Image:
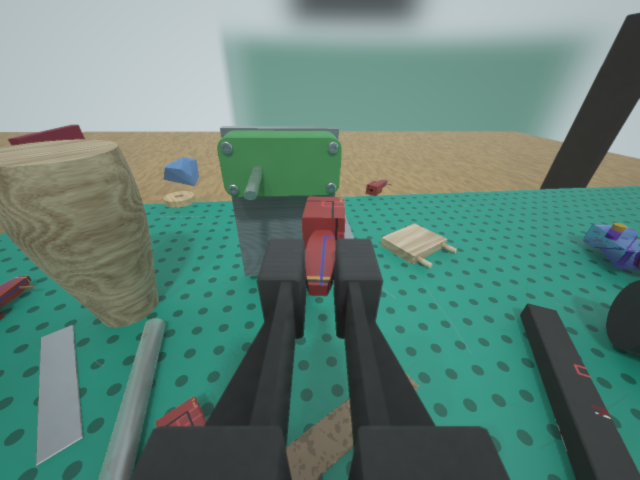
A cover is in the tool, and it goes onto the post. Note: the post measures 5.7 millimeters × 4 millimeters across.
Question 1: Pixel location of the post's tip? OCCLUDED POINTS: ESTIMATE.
(250, 195)
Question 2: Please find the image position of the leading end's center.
(325, 211)
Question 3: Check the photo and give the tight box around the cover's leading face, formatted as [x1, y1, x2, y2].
[307, 196, 344, 226]
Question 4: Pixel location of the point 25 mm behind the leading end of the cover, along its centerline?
(322, 241)
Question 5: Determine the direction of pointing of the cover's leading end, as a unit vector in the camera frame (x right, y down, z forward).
[0.06, -0.53, 0.84]
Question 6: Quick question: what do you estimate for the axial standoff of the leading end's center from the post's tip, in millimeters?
5
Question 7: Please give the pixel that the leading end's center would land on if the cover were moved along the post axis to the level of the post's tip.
(324, 207)
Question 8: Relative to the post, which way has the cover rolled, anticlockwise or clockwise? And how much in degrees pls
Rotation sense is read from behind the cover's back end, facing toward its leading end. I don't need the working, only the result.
1.5° anticlockwise
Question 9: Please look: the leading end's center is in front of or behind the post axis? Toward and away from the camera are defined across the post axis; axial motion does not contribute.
behind
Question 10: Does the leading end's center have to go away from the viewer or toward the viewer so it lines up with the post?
toward
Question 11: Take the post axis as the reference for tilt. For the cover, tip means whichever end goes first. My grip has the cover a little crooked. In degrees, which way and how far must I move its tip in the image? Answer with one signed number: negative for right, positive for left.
10.0°
